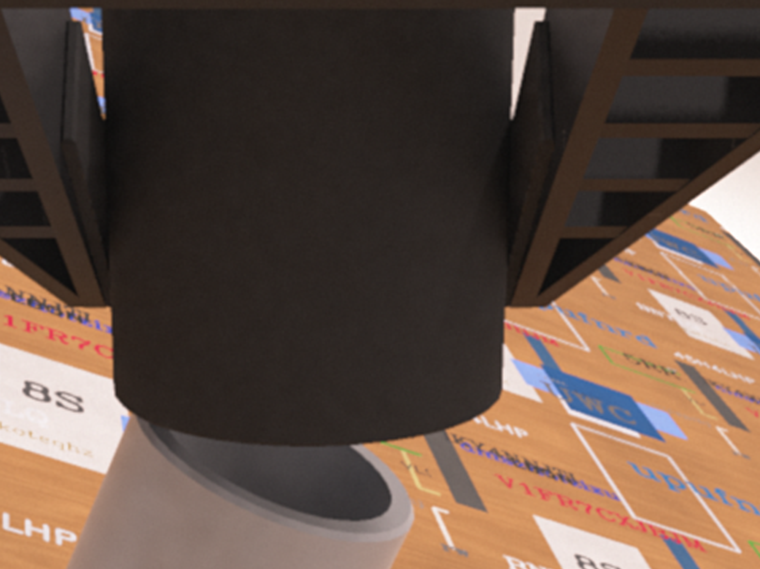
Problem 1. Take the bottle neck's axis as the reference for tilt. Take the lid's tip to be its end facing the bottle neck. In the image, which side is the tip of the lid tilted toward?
Right
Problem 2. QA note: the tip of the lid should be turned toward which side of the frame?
Left
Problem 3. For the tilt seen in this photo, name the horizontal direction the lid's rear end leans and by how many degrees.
Left, 23°
